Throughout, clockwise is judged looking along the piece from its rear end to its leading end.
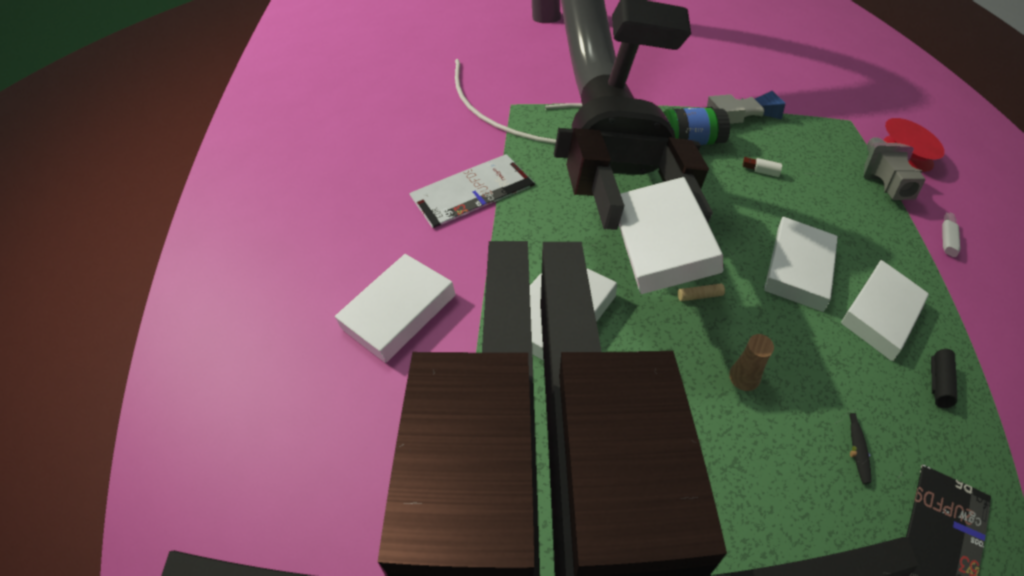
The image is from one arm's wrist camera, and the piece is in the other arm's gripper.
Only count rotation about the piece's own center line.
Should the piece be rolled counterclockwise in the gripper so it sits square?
yes
